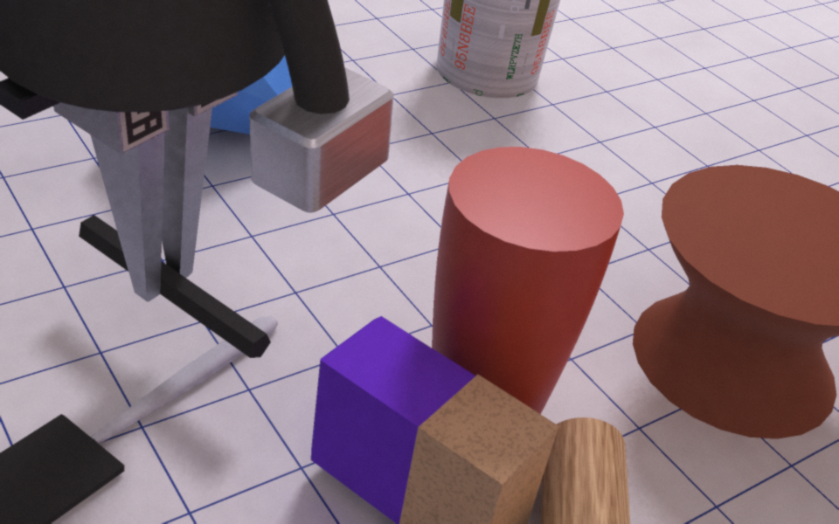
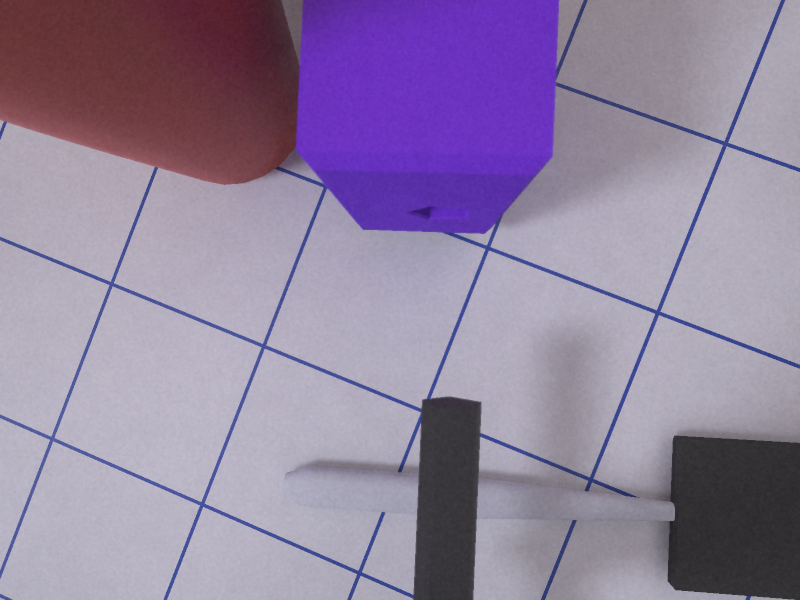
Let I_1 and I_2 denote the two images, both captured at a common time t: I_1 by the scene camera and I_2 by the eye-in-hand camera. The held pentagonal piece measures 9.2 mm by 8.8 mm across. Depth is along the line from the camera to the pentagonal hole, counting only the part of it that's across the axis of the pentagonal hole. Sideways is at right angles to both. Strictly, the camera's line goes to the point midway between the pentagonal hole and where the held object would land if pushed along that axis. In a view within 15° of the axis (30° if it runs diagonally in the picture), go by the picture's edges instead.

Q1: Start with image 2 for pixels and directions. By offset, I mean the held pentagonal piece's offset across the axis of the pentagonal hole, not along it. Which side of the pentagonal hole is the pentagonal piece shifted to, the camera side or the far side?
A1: The camera side, 3 mm.

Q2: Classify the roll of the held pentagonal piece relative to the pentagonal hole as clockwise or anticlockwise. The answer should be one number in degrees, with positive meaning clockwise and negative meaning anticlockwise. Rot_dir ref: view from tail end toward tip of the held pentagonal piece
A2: -14

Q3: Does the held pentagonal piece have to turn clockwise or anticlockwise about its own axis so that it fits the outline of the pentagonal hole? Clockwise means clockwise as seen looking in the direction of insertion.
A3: clockwise

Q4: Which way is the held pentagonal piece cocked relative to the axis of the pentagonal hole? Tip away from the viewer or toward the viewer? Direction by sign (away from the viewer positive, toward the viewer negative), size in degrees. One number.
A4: 0
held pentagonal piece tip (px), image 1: x=260, y=347
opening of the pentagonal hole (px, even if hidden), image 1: x=335, y=395
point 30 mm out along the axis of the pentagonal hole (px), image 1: x=265, y=346
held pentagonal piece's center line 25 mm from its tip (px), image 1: x=205, y=308
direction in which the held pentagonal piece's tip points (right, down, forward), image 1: [0.78, 0.47, -0.41]
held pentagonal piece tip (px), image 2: x=453, y=402
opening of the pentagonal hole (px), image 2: x=440, y=213
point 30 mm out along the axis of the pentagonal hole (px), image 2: x=431, y=404
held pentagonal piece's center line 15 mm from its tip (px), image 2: x=448, y=502
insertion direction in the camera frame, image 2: [0.04, -1.00, 0.01]
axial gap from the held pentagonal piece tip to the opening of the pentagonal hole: 29 mm
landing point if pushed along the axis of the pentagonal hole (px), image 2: x=461, y=210
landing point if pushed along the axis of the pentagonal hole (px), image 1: x=329, y=394
